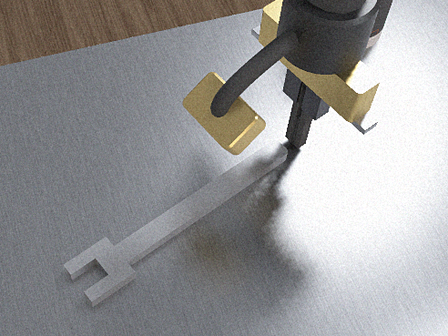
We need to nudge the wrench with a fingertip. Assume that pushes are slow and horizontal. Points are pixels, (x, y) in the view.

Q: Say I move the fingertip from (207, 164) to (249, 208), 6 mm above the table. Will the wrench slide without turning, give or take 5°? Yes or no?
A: No
